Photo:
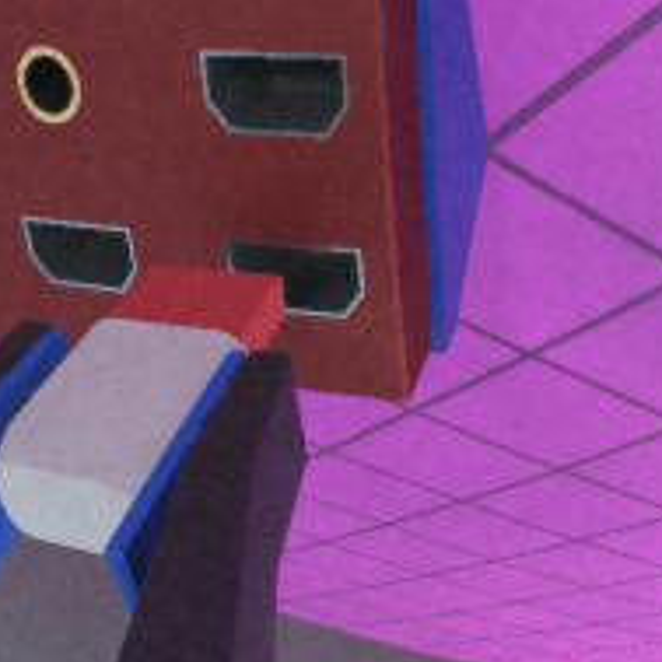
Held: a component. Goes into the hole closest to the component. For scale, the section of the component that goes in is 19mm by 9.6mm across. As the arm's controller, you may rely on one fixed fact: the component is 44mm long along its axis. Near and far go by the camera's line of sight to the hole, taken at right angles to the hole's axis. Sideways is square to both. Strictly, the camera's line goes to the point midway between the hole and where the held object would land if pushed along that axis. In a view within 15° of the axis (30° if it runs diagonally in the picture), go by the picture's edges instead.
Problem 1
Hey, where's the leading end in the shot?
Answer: (221,299)
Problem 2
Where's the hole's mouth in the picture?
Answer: (294,279)
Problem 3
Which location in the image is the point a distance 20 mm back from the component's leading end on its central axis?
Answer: (161,383)
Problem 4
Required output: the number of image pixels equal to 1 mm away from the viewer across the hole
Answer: 5.6
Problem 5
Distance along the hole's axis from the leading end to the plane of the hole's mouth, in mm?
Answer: 8.0 mm
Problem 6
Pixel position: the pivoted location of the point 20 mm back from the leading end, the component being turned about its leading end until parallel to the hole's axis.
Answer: (157,383)
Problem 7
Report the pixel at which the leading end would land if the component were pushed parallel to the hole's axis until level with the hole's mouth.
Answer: (244,271)
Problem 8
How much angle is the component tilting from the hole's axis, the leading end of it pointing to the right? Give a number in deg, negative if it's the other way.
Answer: -1
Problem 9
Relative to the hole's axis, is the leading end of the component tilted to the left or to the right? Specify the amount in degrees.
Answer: 1 degree left
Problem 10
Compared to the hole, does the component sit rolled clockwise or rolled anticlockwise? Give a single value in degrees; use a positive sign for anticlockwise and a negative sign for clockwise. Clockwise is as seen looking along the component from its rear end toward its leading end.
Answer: 0
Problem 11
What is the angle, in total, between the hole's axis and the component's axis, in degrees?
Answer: 2
